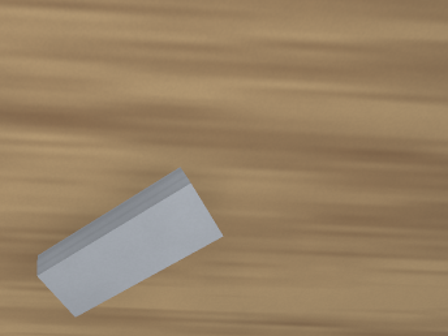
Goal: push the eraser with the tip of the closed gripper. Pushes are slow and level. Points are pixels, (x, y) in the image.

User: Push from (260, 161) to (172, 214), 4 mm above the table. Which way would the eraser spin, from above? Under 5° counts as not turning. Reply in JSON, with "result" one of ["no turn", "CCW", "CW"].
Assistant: {"result": "no turn"}
